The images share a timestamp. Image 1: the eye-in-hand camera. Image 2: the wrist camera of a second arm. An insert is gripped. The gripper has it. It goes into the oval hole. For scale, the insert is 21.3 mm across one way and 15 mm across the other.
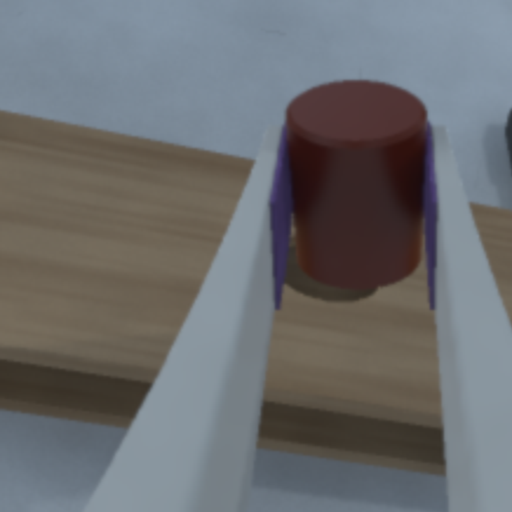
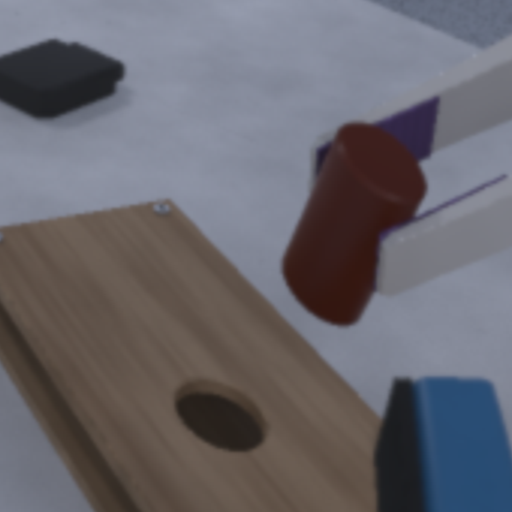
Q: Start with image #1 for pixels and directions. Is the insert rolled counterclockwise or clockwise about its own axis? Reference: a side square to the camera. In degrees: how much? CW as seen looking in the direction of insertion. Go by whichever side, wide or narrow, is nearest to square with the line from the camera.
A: Clockwise, 1.7°

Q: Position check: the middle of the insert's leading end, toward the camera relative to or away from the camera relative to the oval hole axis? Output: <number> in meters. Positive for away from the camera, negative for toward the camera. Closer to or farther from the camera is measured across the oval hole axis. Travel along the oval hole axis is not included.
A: -0.018

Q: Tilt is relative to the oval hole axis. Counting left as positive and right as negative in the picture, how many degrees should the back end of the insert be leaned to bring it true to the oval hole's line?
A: -14.7°

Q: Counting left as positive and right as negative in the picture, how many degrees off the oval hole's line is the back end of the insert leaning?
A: 14.7°
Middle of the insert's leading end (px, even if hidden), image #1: x=359, y=258
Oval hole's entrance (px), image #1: x=327, y=265
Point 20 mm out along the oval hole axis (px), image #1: x=352, y=199
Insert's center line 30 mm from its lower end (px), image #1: x=356, y=130
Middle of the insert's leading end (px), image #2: x=321, y=287
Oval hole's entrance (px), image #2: x=221, y=412
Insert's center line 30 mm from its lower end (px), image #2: x=374, y=176
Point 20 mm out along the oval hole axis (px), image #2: x=235, y=332
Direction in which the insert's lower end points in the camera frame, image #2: [-0.22, 0.73, 0.65]
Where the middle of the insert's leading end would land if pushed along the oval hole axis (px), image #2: x=298, y=390
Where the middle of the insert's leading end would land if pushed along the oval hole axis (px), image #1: x=324, y=343

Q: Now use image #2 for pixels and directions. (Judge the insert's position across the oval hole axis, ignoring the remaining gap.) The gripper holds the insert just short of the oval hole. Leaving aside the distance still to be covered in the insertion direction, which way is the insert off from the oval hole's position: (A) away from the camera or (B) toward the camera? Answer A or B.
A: A

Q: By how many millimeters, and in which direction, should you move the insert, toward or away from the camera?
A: 12 mm toward the camera
